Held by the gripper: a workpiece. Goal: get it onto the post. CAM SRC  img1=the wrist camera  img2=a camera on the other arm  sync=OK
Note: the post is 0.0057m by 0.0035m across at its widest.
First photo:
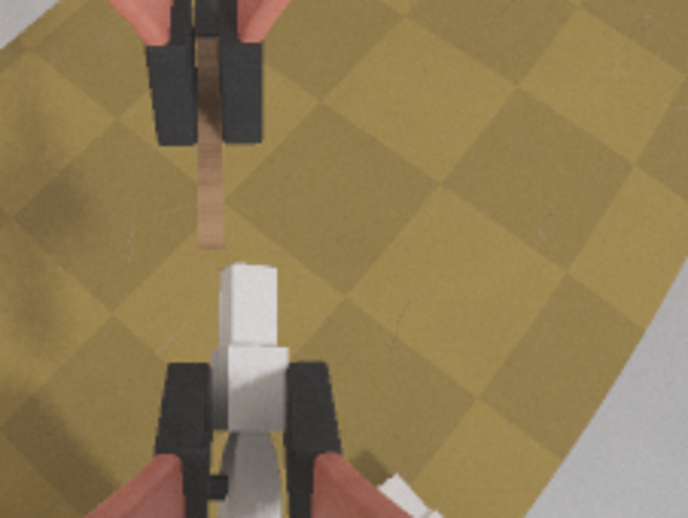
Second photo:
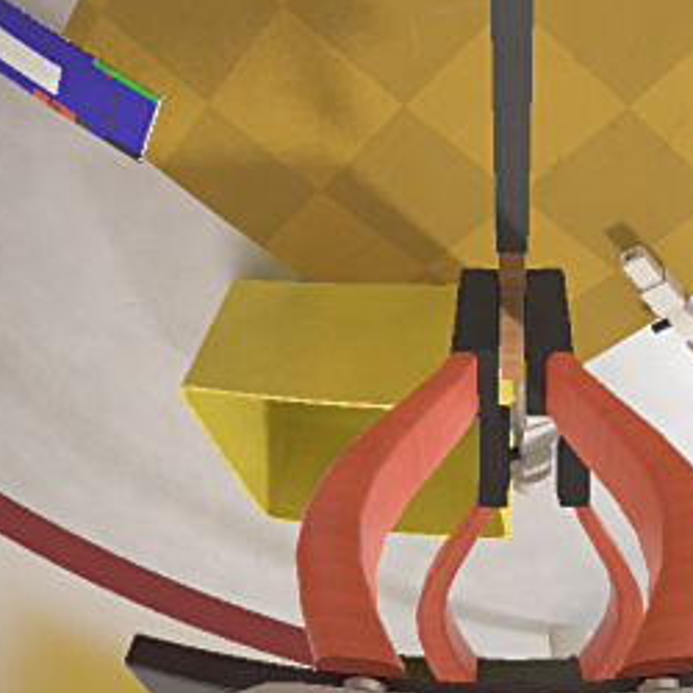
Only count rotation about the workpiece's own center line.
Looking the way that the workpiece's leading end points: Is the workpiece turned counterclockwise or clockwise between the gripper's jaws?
clockwise
